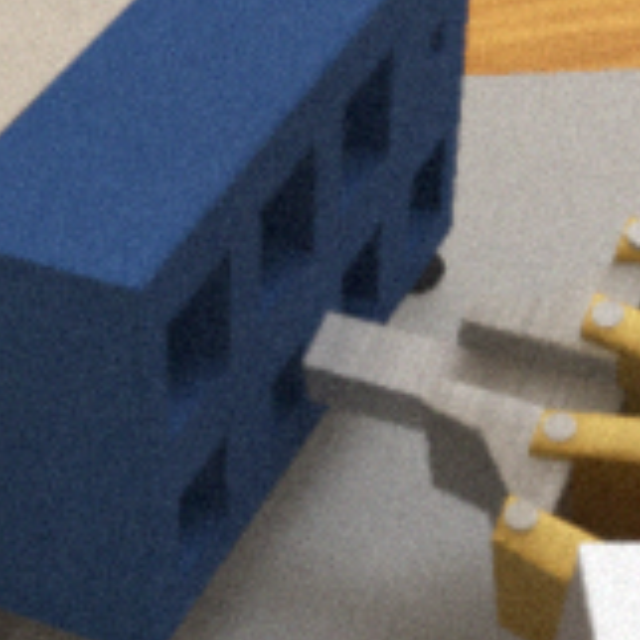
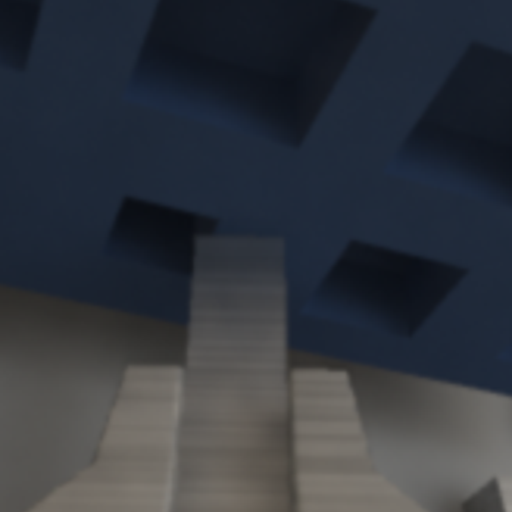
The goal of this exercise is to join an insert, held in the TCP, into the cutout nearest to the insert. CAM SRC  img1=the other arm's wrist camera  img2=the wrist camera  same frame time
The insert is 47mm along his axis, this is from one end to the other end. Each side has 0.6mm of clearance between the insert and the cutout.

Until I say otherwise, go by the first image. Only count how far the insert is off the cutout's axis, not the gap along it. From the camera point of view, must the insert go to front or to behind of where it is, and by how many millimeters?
To front, 7.5 mm
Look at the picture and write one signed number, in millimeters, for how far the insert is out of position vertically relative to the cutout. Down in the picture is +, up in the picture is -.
-6.5 mm
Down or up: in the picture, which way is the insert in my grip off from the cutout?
up
